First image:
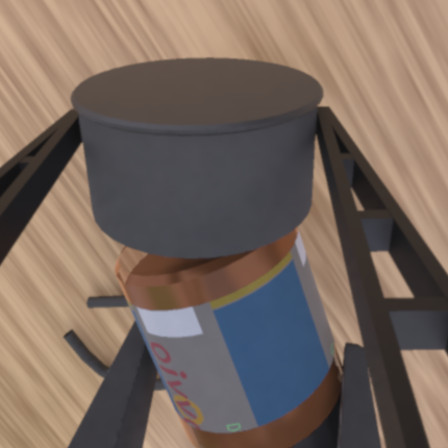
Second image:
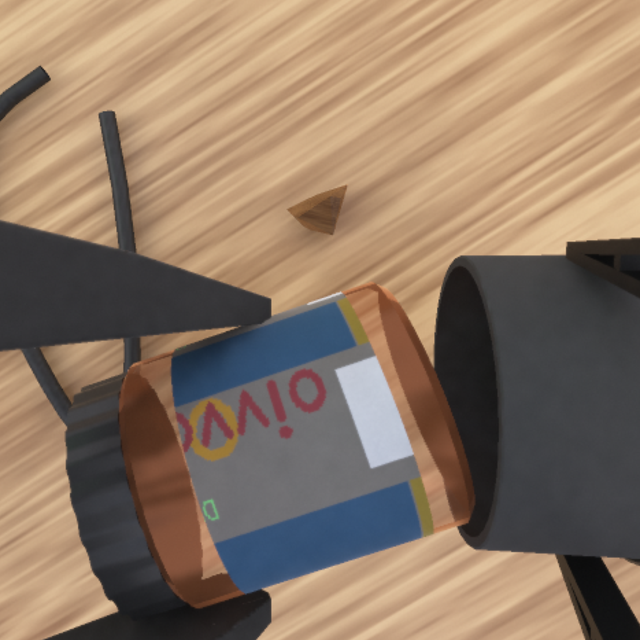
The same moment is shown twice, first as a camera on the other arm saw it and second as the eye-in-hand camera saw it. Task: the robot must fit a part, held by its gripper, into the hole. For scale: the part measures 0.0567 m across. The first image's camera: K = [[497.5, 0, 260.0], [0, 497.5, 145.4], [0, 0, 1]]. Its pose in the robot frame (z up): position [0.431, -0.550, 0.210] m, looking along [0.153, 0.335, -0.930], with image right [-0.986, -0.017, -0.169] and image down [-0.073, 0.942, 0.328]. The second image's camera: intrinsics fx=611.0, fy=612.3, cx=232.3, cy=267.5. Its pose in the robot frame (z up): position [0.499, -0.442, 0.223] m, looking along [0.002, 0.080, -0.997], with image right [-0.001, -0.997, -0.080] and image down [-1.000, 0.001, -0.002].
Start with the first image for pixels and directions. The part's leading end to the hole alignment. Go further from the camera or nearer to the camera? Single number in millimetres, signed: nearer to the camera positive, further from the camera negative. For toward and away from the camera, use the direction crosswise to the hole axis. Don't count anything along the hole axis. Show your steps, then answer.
The first image: leading end at (201,226), hole at (204,195)
The second image: leading end at (420,394), hole at (459,395)
Let g be the gap along the axis, d the offset away from the first image's camera, and s the offset to the right in the first image
s ≈ -1.5 mm
In the first image it looks 9.4 mm out along the axis: 0.88 g - 0.47 d = 9.4
In the second image it looks 8.5 mm out along the axis: 0.98 g + 0.19 d + 0.1 s = 8.5
Solving: g = 9.3 mm, d = -2.5 mm
=> -2.5

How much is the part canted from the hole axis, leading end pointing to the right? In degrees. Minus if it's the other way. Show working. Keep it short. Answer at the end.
Leading end at (201,226)
50 mm back along its center line: (251,358)
If it were straight, that would be at (206,350)
The difference has a component of 43.3 px to the right
At about 2.95 px/mm, that's 43.3 / 2.95 = 14.7 mm
Its tail end leans asin(14.7 / 50) = 17° that way, so its leading end points to the left
=> -17

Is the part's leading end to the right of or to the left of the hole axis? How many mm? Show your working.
Leading end at (201,226), hole at (204,195)
Gap along the axis ≈ 9.3 mm
Pushed straight in, it lands at (199,199)
Its miss has a component of 4.8 px to the left
Scale that way ≈ 3.31 px/mm
Offset = 4.8 / 3.31 = 1.5 mm
=> 1.5 mm left

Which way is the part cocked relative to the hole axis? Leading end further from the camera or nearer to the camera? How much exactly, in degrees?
10° further

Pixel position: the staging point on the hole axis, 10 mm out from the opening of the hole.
(205,223)

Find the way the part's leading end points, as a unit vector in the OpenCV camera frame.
[-0.30, -0.92, -0.25]

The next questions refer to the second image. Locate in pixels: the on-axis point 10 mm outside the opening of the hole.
(416,394)

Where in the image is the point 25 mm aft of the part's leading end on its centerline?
(318,428)

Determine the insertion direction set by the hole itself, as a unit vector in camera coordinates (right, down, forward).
[0.99, 0.00, -0.13]

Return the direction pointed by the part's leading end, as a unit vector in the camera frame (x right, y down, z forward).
[0.94, -0.33, -0.06]

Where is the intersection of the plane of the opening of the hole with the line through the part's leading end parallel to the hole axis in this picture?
(462,395)
